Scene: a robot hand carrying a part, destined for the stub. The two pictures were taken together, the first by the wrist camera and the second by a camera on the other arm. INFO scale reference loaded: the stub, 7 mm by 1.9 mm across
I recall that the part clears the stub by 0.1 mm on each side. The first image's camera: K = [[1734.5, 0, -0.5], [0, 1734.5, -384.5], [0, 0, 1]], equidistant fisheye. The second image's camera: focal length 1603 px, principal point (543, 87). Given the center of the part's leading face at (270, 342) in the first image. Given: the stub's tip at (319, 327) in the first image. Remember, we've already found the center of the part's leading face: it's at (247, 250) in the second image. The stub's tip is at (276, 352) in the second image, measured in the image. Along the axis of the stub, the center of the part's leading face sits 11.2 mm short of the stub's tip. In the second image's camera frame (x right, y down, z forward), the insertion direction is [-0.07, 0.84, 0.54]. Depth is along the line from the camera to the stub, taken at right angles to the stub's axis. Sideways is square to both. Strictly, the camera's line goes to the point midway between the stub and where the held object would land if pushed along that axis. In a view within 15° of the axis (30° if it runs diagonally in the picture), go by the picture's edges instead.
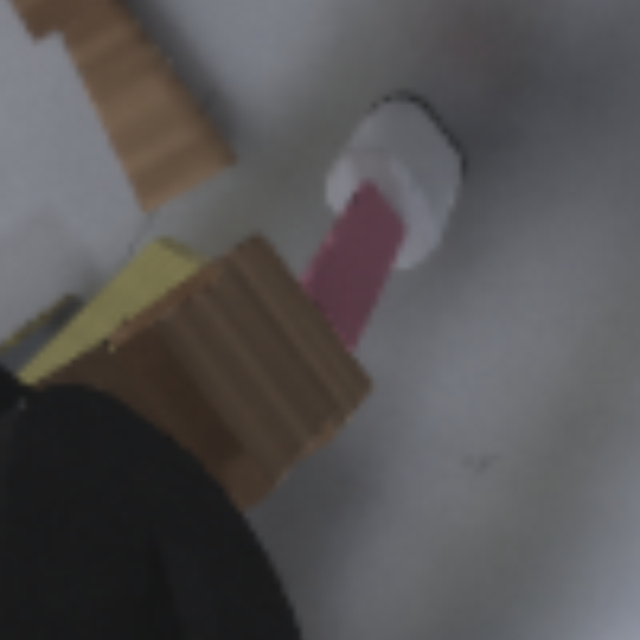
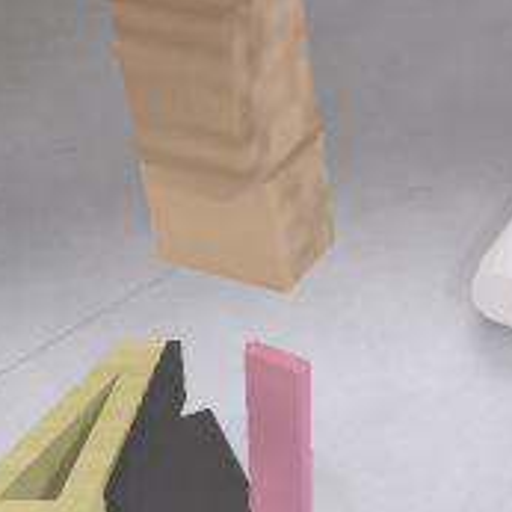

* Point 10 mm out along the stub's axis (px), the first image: (297, 368)
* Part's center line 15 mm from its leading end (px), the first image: (206, 397)
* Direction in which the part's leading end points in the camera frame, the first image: [0.41, 0.16, 0.90]
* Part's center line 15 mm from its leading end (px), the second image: (225, 113)
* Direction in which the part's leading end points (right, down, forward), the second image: [0.03, 0.85, 0.52]
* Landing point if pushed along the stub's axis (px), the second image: (251, 342)
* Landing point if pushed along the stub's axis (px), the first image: (297, 298)

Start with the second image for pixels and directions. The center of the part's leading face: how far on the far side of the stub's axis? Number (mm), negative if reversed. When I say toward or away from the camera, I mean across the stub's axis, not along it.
2

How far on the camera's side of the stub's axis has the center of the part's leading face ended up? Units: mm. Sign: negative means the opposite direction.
-2

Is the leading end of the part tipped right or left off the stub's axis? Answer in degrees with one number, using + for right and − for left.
5

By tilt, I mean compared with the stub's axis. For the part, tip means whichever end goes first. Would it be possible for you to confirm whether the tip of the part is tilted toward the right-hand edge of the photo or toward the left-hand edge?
It is tilted toward the right-hand edge.

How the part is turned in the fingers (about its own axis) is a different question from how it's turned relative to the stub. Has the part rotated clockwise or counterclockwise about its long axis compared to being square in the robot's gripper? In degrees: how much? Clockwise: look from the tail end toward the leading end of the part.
0°

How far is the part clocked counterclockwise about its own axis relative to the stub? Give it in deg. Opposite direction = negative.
1

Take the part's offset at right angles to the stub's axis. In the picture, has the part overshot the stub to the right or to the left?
It has overshot to the left.

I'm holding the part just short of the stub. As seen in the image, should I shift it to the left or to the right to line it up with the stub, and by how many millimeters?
To the right, 2 mm

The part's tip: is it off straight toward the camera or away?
Toward, by 2°.

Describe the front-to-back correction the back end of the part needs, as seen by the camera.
Leaning toward the camera

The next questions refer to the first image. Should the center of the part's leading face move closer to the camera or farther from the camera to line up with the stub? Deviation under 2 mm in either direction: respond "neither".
neither

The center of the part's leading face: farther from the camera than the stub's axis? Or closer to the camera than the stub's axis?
Closer
